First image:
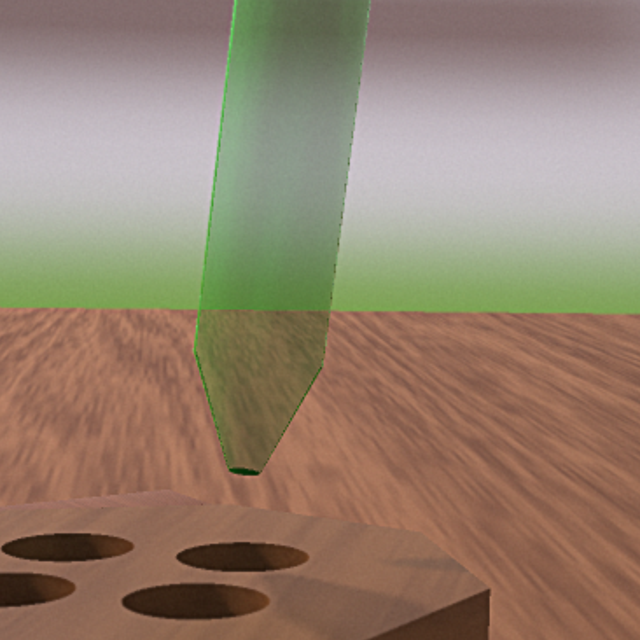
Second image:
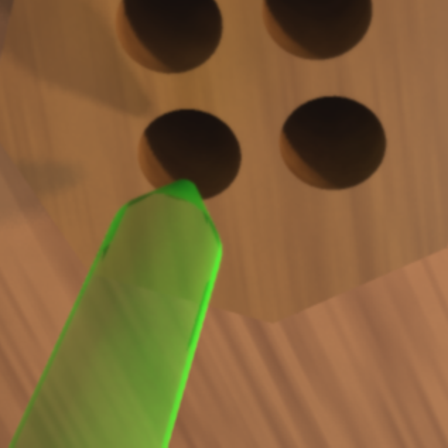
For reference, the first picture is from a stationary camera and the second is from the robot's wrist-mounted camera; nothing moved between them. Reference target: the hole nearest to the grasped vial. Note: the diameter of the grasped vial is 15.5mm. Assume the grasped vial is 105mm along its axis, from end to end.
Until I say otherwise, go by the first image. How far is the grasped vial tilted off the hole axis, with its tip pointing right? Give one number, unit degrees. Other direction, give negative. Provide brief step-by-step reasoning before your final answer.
Tip at [244, 471]
50 mm back along its center line: [296, 52]
If it were straight, that would be at [249, 49]
The difference has a component of 47.0 px right
At about 8.63 px/mm, that's 47.0 / 8.63 = 5.4 mm
Its back end leans asin(5.4 / 50) = 6° that way, so its tip points left
Final answer: -6
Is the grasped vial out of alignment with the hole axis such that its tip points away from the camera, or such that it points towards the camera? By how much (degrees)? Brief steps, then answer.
If it were straight, the grasped vial would be seen about 80° from end-on
It's seen about 77° from end-on
Its back end leans 80 - 77 = 3° towards the camera, so its tip points away from the camera
Final answer: 3° away
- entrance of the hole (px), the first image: [242, 556]
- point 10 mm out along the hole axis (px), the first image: [243, 475]
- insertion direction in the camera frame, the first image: [-0.02, 0.99, 0.12]
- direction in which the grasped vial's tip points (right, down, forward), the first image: [-0.13, 0.98, 0.16]
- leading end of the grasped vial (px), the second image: [184, 191]
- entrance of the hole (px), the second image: [189, 155]
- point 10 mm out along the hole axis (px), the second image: [184, 189]
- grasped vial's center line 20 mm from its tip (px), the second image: [155, 270]
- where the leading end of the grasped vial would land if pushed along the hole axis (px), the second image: [189, 155]
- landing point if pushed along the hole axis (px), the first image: [243, 556]
